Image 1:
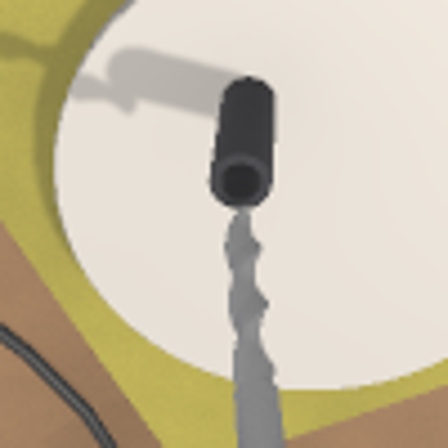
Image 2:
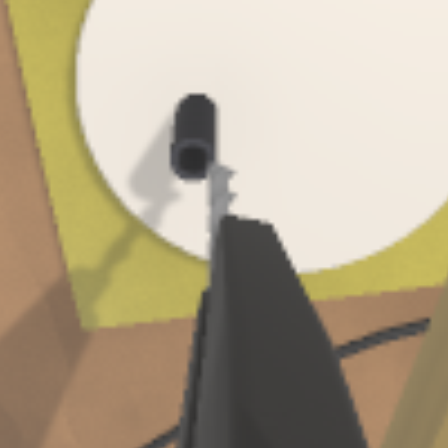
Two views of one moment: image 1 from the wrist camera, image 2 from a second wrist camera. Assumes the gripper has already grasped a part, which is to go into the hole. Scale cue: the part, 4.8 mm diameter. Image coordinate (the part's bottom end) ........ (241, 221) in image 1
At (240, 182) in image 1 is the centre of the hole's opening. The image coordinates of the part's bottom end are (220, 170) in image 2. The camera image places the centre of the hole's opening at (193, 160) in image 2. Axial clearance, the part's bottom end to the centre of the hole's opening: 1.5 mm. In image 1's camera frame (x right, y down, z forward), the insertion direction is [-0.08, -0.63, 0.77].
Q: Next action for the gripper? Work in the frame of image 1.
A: Swing the part's tail end 5° to the left, pivoting on its leading end. Move the part 1 mm to the left and 5 mm nearer to the camera. Then push it straight in.
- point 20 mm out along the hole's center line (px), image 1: (232, 269)
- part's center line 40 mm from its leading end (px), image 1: (259, 427)
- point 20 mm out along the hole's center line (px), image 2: (189, 207)
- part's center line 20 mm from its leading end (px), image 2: (222, 209)
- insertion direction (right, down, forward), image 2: [-0.04, -0.51, 0.86]
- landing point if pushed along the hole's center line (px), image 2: (220, 167)
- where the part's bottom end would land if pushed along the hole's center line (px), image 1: (242, 215)
